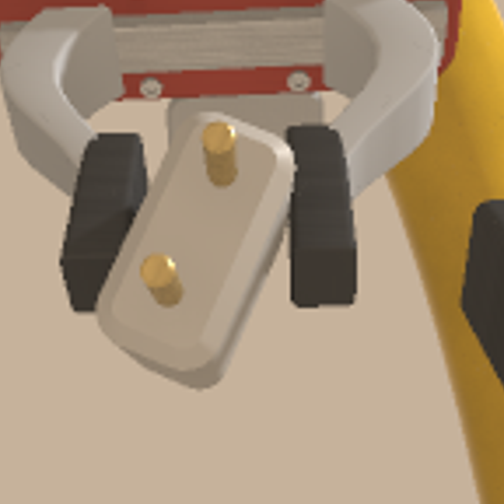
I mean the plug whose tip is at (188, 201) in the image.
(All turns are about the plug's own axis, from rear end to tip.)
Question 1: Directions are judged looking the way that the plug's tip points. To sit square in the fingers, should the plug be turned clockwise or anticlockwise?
clockwise
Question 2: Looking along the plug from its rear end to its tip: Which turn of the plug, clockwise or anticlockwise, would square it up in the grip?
clockwise
